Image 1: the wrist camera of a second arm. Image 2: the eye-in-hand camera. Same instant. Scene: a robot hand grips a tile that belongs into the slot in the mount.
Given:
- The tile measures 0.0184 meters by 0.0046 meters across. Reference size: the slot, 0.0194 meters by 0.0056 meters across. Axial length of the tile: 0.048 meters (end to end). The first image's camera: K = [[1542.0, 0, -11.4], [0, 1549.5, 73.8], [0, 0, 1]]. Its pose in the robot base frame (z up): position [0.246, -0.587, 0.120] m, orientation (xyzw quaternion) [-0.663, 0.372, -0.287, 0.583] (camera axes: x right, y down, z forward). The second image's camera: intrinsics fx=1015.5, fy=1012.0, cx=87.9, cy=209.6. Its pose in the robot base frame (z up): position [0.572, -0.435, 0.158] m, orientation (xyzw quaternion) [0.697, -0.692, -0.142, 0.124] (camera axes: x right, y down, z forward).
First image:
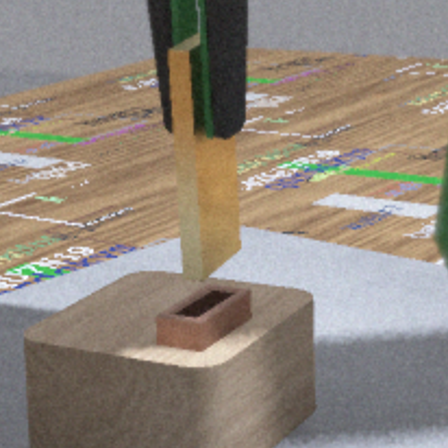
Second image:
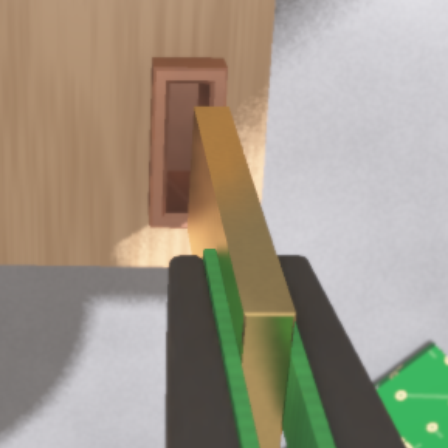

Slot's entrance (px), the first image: (204, 301)
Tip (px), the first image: (212, 264)
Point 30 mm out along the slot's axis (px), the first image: (199, 161)
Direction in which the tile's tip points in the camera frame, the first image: [0.09, 0.96, 0.26]
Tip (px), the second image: (207, 169)
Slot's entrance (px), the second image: (187, 151)
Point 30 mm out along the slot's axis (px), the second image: (204, 233)
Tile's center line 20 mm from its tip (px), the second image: (225, 243)
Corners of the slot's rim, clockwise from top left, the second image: (170, 84), (210, 84), (204, 214), (165, 214)
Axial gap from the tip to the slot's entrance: 8.3 mm
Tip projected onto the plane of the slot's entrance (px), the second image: (202, 150)
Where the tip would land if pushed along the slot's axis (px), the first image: (213, 302)
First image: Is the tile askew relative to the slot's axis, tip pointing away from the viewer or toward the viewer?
Away
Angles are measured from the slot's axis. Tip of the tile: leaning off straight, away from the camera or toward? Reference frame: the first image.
Away
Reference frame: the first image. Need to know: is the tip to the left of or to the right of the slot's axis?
Right
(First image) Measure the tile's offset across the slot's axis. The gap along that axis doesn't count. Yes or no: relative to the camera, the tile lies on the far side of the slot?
No
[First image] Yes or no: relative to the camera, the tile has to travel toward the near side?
No
